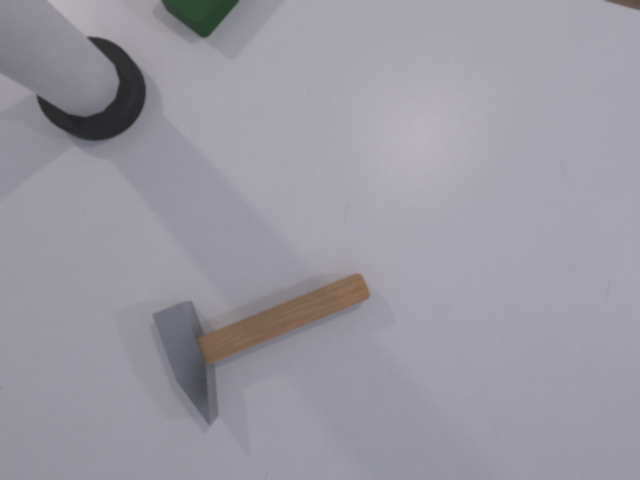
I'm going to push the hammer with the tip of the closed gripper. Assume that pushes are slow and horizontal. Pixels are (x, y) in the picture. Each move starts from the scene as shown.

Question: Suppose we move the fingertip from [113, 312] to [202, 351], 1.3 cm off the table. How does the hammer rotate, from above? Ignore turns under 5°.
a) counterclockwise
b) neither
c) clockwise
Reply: c

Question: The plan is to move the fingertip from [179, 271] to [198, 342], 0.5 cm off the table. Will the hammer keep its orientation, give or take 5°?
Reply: Yes

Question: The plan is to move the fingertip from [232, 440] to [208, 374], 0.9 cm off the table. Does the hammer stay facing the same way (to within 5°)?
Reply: No
